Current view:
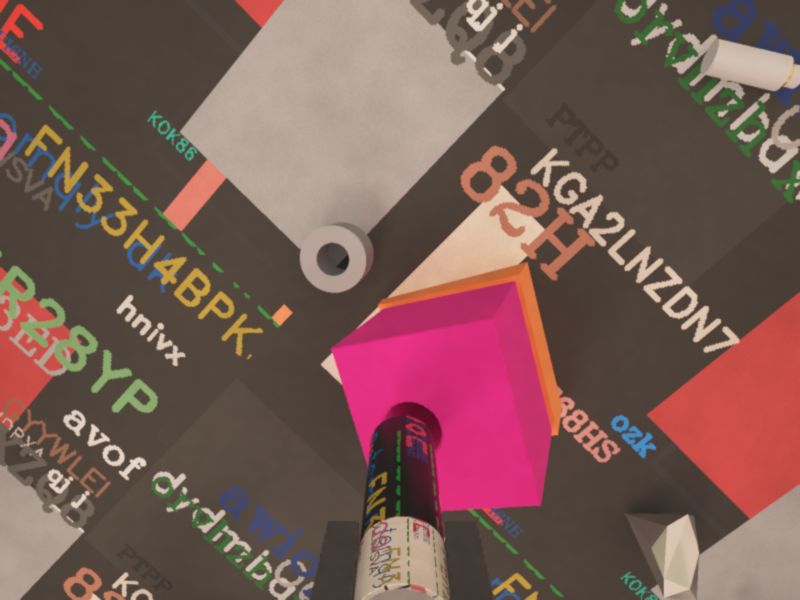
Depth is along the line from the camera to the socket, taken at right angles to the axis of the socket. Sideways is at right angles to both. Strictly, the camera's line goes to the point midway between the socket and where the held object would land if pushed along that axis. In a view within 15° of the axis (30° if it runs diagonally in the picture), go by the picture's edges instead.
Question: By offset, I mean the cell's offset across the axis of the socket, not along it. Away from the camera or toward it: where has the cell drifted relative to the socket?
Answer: Toward it
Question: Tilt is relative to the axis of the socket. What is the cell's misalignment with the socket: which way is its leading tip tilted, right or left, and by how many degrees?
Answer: Left, 17 degrees
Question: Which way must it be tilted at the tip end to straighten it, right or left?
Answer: right
